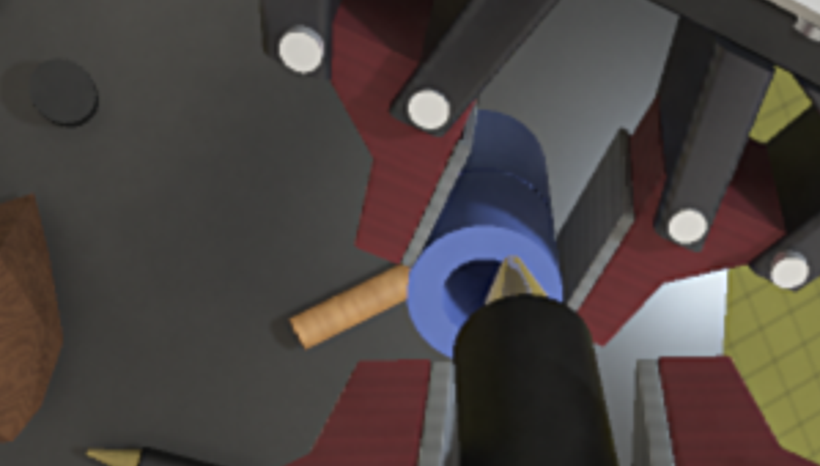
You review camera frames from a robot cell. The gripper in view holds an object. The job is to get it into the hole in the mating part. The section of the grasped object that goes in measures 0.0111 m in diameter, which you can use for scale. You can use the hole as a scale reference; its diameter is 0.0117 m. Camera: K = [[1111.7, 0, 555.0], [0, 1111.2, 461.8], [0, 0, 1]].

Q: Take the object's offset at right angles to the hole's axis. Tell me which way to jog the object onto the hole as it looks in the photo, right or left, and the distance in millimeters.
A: Left, 3 millimeters

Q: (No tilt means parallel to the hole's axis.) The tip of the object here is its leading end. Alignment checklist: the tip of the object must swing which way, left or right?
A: right

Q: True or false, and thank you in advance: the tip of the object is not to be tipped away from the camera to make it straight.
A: False

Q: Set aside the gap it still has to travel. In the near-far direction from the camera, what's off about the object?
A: It's too near the camera.

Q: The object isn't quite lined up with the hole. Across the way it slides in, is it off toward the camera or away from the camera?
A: toward
